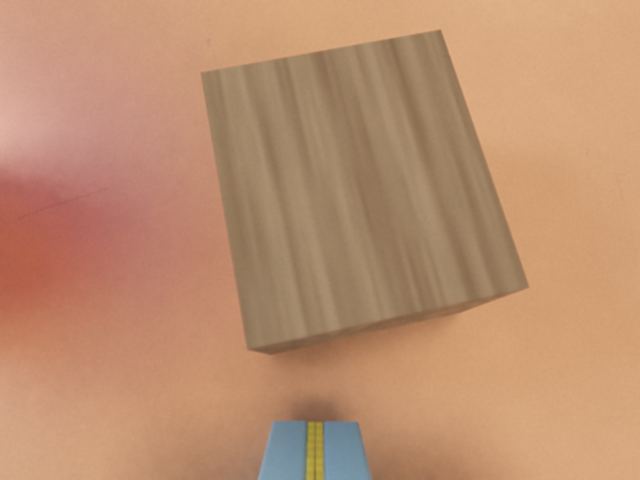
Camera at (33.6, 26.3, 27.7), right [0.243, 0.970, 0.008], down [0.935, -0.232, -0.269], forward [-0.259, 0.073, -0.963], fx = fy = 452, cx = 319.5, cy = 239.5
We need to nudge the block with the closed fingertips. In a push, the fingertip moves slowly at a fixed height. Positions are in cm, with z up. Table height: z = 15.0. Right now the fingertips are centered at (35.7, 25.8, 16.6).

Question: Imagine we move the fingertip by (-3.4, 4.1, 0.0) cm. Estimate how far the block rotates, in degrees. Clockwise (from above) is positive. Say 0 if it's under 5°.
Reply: -26

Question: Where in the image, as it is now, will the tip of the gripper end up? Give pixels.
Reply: (440, 277)

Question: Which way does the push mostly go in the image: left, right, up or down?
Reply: up
